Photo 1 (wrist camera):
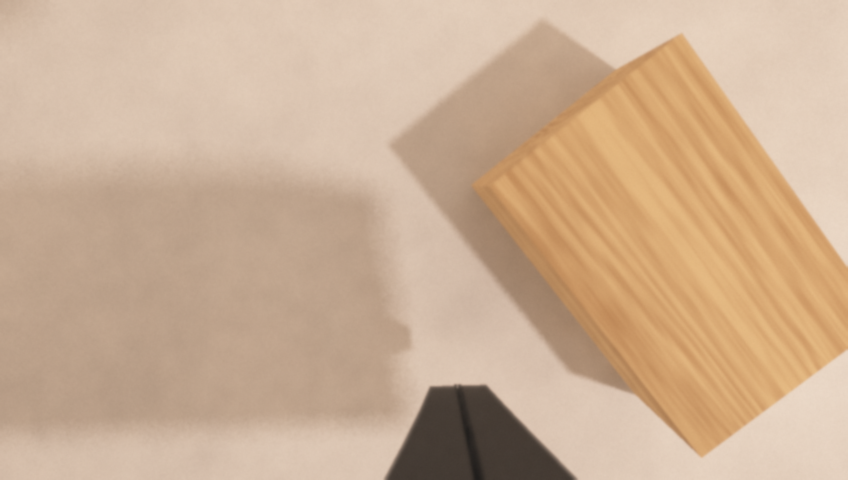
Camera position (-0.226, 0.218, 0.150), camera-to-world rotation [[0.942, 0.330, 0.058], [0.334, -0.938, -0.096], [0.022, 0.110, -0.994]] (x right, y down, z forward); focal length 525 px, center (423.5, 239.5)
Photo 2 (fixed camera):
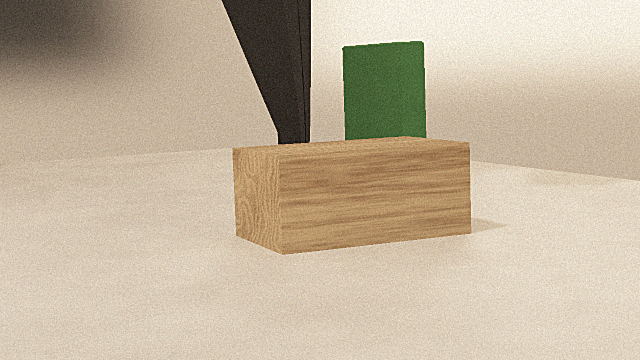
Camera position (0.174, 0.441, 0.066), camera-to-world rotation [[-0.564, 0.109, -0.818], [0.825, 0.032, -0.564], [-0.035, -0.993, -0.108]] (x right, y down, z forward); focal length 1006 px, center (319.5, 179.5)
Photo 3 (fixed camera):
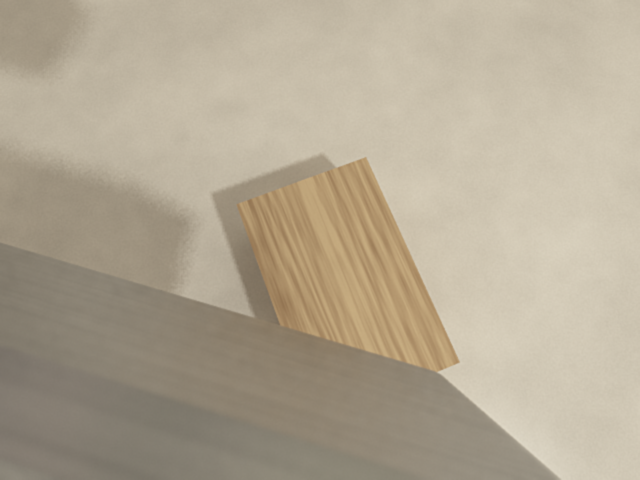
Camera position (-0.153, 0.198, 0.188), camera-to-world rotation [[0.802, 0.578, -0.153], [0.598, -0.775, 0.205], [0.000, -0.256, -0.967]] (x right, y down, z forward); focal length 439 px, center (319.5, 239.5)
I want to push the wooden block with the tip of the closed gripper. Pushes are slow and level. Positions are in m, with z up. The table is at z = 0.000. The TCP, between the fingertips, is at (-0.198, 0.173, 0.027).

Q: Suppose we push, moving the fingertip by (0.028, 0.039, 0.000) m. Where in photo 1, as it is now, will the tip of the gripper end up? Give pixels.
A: (623, 281)

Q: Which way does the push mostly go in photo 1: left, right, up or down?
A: right

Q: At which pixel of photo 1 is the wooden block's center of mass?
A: (654, 245)

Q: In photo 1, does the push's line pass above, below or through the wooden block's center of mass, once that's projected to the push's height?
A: Through it

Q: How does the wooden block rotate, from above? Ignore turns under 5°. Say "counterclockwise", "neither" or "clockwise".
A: neither
